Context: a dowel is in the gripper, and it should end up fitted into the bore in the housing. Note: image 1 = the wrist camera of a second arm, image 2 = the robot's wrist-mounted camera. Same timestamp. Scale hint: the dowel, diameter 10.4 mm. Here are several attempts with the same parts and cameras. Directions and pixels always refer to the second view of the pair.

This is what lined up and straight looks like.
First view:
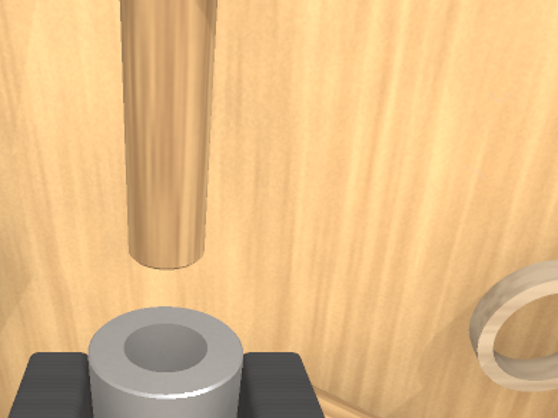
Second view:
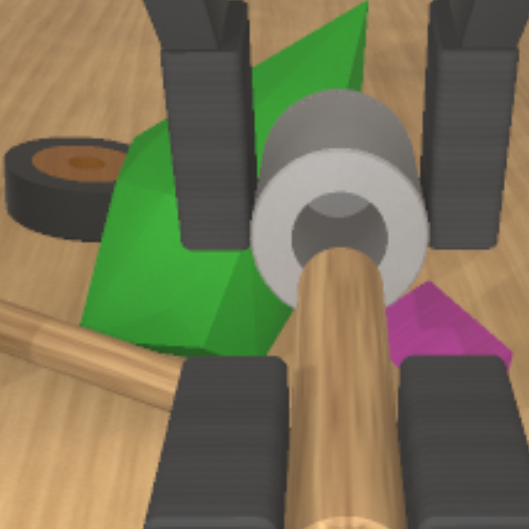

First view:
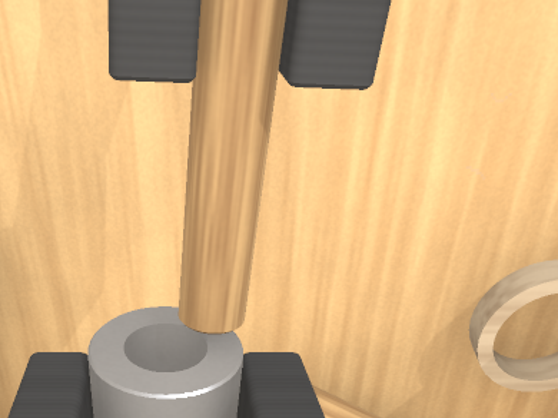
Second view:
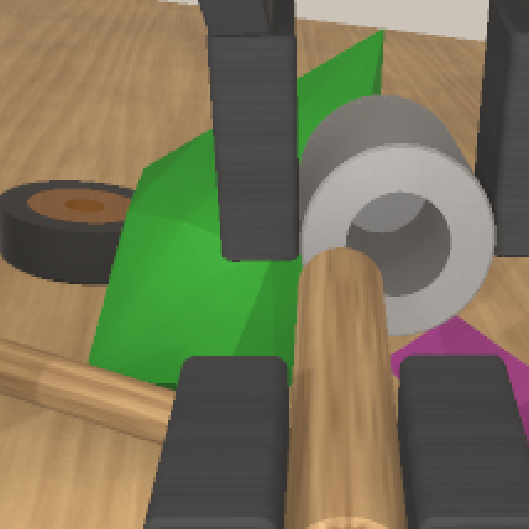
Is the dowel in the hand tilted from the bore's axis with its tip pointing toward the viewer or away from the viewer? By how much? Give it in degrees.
3 degrees toward
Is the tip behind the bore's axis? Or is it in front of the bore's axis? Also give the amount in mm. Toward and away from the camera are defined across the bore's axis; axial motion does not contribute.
3 mm behind
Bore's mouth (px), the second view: [398, 245]
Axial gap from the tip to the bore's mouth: 2 mm

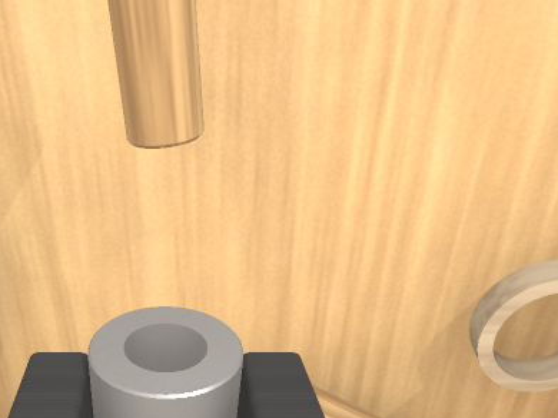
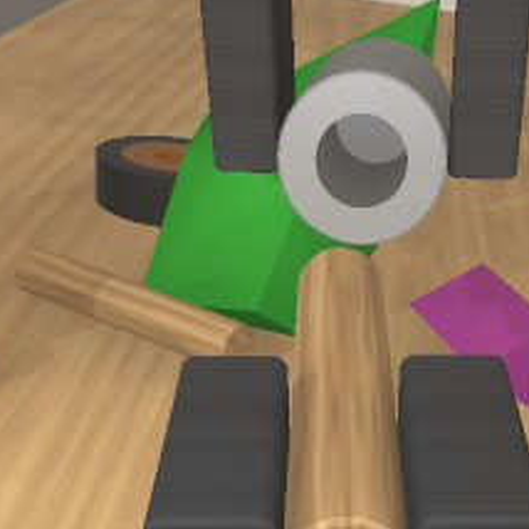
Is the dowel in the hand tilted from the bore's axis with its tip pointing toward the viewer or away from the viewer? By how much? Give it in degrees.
2 degrees toward
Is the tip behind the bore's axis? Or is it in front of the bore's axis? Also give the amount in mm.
8 mm behind
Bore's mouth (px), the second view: [361, 161]
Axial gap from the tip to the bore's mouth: 28 mm

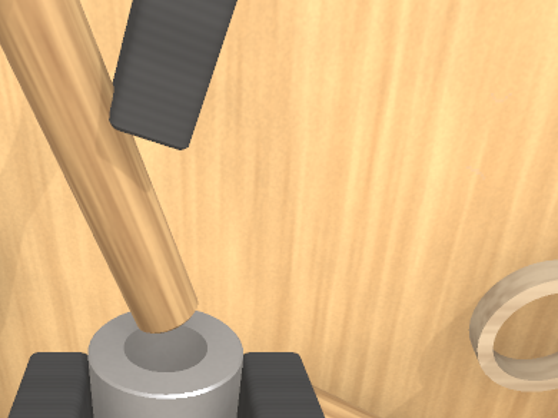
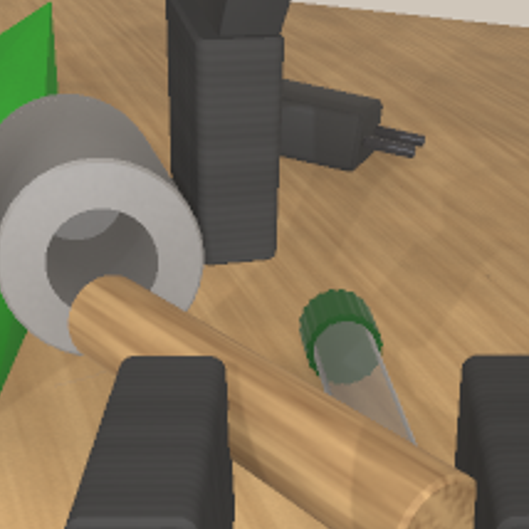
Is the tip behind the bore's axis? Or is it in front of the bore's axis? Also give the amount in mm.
5 mm behind
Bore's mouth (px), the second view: [102, 263]
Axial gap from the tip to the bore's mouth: 2 mm

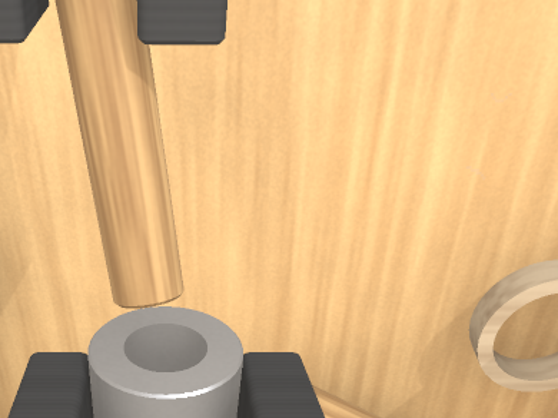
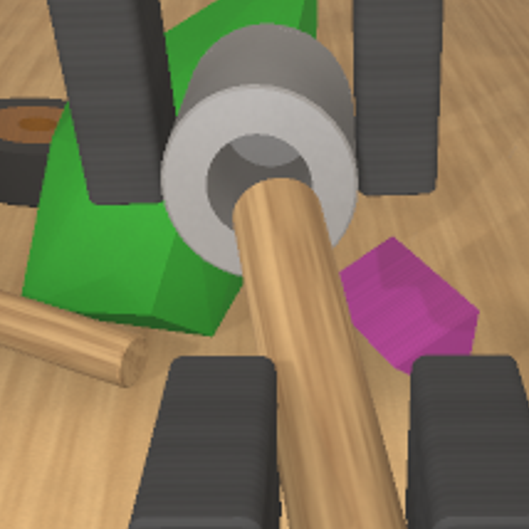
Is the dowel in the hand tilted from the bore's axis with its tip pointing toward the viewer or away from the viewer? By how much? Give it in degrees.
14 degrees toward
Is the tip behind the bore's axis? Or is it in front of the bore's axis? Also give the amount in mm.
0 mm
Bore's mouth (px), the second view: [259, 187]
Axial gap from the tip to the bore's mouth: 8 mm

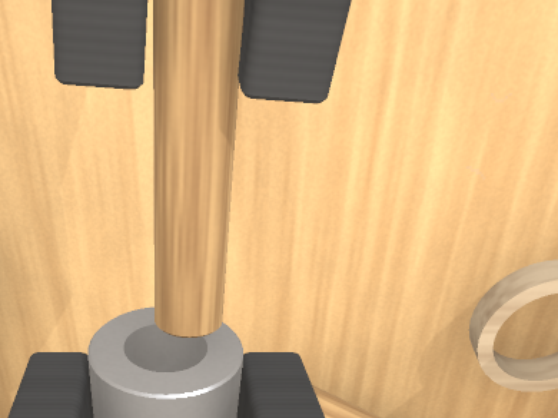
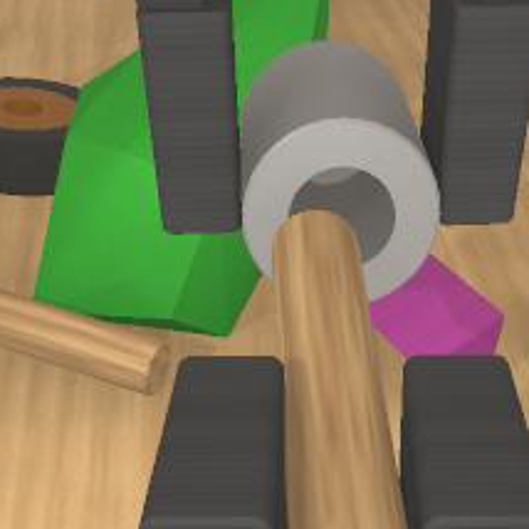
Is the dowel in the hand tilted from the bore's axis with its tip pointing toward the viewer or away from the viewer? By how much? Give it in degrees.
5 degrees toward
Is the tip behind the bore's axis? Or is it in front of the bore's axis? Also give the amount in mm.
2 mm behind
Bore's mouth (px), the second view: [341, 219]
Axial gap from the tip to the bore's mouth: 3 mm
